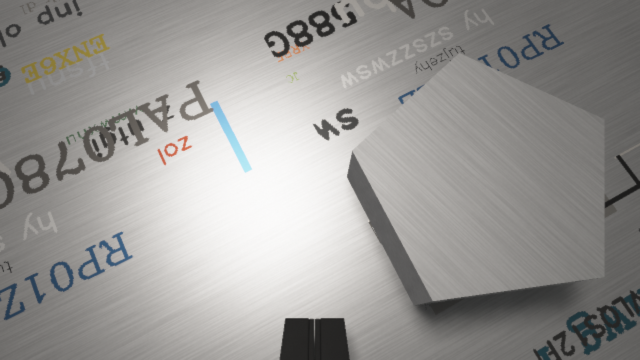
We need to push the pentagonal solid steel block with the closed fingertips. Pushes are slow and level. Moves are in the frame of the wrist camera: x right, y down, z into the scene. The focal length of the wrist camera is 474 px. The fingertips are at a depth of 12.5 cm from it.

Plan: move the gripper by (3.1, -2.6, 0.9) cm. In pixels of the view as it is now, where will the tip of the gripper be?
(426, 231)

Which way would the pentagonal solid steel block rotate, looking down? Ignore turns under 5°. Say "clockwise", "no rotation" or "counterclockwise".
no rotation

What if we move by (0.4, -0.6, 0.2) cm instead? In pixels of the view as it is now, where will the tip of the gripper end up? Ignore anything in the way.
(329, 309)

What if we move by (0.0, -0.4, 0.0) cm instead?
(314, 319)
